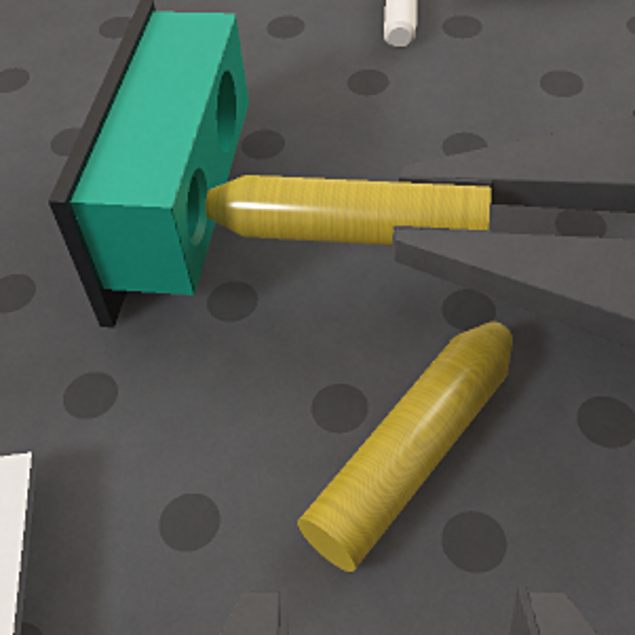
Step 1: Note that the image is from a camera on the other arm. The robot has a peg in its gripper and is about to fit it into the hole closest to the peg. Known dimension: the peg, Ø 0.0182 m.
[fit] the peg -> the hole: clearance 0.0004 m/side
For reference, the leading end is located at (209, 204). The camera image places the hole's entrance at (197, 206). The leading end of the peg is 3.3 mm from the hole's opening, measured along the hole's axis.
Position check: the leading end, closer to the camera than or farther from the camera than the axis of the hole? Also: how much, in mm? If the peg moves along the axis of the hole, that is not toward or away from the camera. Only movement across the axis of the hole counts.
Hard to tell from this view: somewhere between 7 mm closer and 4 mm farther. A closer look or another angle would help.
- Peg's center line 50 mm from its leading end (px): (378, 213)
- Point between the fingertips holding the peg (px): (395, 212)
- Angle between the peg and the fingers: 0 degrees
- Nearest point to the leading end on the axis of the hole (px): (208, 207)
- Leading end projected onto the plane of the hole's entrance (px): (198, 203)
